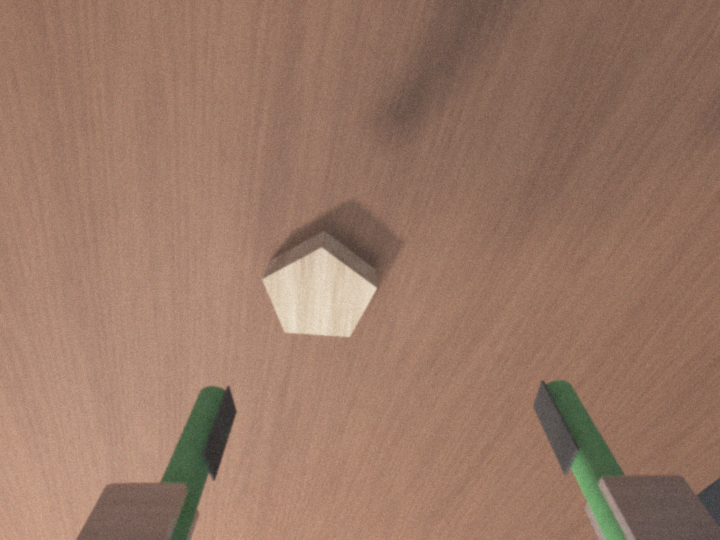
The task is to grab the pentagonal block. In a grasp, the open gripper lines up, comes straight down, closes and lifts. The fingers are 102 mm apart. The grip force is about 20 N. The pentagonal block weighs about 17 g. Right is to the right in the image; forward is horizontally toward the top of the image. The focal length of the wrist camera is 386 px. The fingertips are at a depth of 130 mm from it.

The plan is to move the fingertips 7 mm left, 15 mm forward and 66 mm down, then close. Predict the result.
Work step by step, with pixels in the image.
Open fingertips: (252, 261) and (473, 257)
Their height above the table: 6 mm
Way in: clear.
The fingers overlap it by 10 mm from their tips.
Width at the pads: 37 mm
Once gripped, the pads press on it about 20° from head-on.
Weight: about 17 g
Center of mass: (320, 288), 14 mm horizontally from the middle of where it's gripped
The pads can hold that.
Answer: It's held firmly, and lifts cleanly.

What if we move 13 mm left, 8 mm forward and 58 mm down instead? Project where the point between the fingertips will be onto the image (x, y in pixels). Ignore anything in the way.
(349, 280)

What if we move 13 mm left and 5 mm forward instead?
(347, 387)

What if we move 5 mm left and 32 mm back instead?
(369, 453)

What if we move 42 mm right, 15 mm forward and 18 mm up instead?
(541, 413)

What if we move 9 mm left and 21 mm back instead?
(358, 434)

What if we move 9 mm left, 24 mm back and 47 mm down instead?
(359, 350)

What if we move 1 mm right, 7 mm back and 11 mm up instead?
(390, 438)

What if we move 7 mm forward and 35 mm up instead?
(393, 491)
